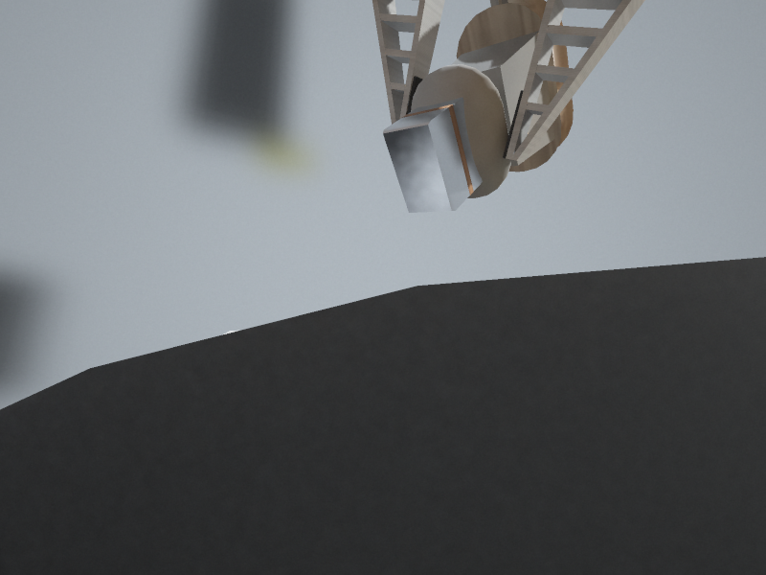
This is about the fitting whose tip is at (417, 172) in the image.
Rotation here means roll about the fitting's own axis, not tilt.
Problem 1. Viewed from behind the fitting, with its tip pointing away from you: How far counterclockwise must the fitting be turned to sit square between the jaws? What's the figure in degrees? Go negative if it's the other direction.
19
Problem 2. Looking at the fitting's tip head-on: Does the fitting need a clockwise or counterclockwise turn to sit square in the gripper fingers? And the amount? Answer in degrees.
19° clockwise
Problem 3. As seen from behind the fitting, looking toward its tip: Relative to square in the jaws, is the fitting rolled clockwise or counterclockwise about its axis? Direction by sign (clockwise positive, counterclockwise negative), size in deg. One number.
19
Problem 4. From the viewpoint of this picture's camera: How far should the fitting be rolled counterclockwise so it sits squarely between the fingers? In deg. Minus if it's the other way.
-19
